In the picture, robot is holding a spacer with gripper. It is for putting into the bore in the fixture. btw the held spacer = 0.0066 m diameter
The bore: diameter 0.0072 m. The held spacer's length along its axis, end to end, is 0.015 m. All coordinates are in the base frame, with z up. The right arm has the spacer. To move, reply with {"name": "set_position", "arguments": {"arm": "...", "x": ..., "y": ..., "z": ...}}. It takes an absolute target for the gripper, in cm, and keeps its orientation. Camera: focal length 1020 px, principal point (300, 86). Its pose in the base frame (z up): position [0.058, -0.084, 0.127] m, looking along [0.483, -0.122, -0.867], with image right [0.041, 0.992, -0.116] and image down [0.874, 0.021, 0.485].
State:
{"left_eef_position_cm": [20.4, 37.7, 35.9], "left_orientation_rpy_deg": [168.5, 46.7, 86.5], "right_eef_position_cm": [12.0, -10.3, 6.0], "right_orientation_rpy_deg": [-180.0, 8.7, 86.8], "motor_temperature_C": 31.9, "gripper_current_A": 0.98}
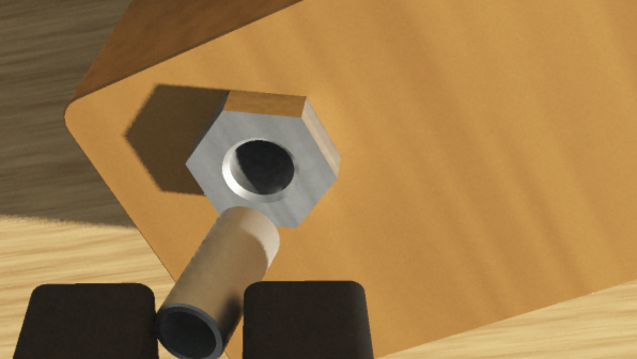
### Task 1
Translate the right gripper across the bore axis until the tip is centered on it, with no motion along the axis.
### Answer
{"name": "set_position", "arguments": {"arm": "right", "x": 12.1, "y": -10.4, "z": 6.0}}
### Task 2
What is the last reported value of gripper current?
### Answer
0.98 A
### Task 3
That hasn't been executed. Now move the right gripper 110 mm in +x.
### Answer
{"name": "set_position", "arguments": {"arm": "right", "x": 23.0, "y": -10.3, "z": 6.0}}
